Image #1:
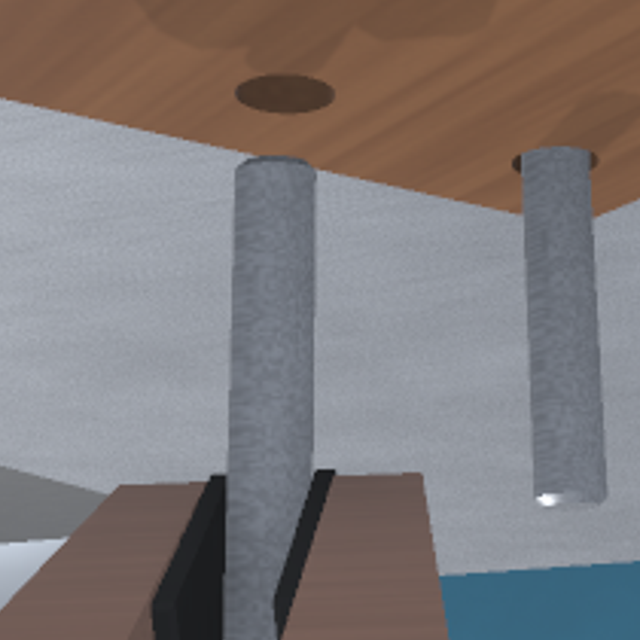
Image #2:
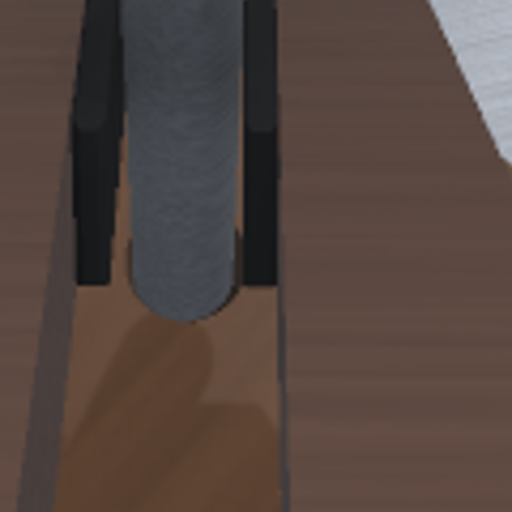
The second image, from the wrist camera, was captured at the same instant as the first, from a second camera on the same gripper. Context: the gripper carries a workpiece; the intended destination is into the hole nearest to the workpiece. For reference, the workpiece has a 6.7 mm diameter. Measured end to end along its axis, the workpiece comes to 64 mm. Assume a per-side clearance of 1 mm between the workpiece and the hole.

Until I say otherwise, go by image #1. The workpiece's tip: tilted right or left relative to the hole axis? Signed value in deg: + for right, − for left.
0

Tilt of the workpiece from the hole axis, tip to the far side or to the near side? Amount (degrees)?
7 deg to the near side

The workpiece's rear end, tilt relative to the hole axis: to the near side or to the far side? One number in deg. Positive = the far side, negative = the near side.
+7

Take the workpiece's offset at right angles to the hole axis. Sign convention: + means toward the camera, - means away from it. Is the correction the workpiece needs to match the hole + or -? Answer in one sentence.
The correction is -.
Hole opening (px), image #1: x=285, y=94
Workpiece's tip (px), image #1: x=275, y=162
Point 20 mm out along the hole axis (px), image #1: x=280, y=319
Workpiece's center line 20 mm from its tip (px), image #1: x=271, y=407
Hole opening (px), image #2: x=186, y=261
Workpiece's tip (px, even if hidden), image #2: x=182, y=278
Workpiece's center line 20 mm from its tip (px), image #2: x=182, y=140
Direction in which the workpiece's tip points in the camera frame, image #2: [0.00, 0.59, 0.81]
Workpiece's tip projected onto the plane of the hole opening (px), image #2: x=185, y=310
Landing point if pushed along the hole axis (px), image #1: x=277, y=78
